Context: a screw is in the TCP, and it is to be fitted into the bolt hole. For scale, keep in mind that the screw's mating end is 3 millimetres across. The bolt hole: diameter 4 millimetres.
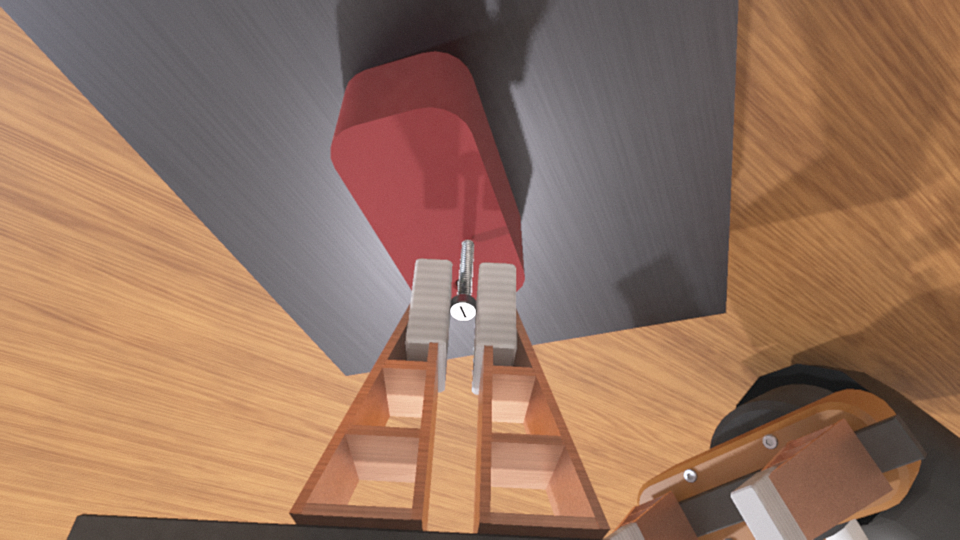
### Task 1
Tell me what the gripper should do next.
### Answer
Tilt the screw's rear end 2° to the right and 7° further from the camera, pivoting on its leading end. Move the screw 1.2 mm to the left and 16.8 mm further from the camera. Then slide it straight in.
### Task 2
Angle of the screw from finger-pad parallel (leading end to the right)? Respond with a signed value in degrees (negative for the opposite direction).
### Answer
+1
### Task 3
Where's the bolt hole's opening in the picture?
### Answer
(462, 284)
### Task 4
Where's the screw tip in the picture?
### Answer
(468, 244)
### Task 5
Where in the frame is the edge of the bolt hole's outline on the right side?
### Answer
(470, 285)
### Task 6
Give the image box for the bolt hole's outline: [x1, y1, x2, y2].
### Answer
[455, 280, 470, 289]
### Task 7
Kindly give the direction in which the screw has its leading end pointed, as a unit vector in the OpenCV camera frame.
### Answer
[0.04, -0.68, 0.73]
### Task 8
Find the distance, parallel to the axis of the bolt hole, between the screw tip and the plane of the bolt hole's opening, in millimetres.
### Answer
1.2 mm
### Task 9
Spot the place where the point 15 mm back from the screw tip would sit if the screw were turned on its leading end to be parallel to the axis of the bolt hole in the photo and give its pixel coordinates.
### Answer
(467, 293)
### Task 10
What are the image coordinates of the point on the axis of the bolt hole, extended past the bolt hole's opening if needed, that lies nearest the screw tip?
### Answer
(462, 288)
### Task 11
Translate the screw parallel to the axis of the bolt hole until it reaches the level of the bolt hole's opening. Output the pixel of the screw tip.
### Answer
(468, 240)
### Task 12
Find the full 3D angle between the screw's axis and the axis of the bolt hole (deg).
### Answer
7°
